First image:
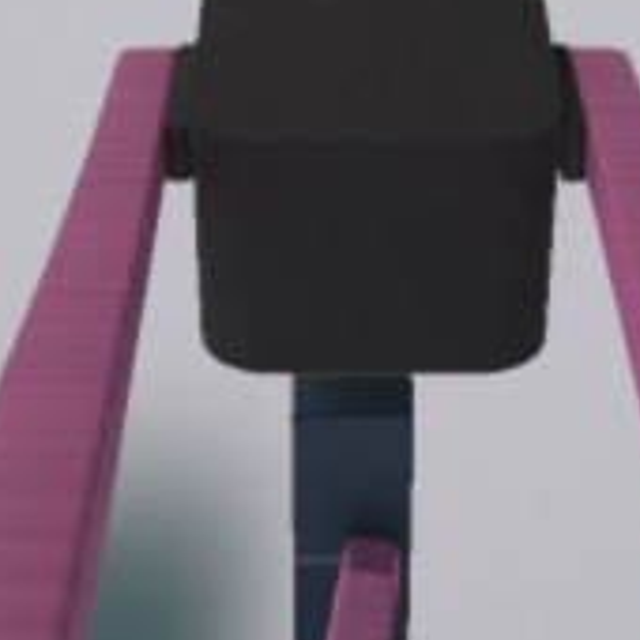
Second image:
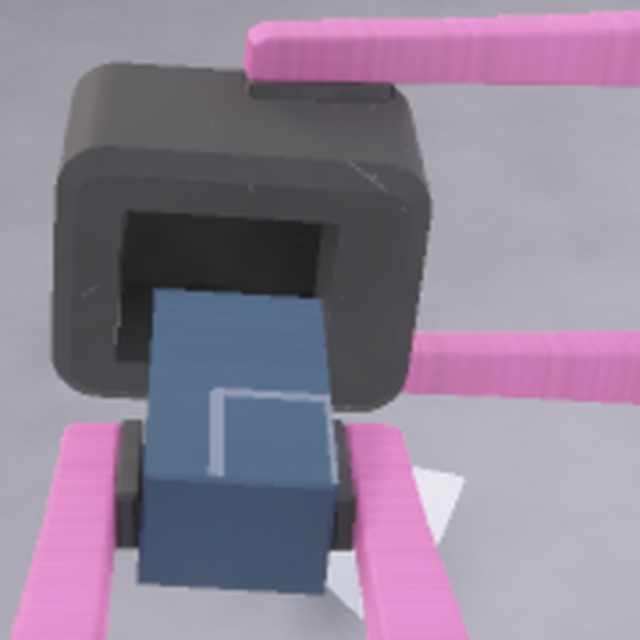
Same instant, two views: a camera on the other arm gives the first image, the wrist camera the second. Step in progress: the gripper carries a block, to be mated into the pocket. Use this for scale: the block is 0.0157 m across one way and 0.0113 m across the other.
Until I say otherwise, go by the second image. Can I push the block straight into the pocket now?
Yes. It's lined up and straight, so slide it straight in.

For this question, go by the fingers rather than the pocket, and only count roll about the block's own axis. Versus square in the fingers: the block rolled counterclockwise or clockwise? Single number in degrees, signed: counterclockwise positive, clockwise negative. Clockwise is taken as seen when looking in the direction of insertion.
-4

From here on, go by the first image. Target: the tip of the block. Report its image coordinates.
(352, 356)

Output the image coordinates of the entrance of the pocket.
(370, 239)

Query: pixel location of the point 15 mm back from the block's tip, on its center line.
(351, 472)

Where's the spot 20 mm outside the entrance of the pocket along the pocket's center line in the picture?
(369, 403)

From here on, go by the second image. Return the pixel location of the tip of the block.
(233, 344)

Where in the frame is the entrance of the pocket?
(224, 294)

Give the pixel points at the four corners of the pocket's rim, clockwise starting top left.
(121, 209), (339, 223), (322, 374), (114, 361)

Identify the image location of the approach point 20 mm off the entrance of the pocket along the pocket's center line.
(224, 393)

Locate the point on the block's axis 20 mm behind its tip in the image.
(234, 456)

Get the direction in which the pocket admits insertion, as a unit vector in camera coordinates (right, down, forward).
[0.02, -0.54, 0.84]

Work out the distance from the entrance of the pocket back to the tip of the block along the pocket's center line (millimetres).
13.3 mm

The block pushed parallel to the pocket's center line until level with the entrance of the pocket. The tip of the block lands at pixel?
(233, 280)

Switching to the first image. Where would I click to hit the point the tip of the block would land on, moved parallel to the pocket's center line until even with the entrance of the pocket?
(352, 244)
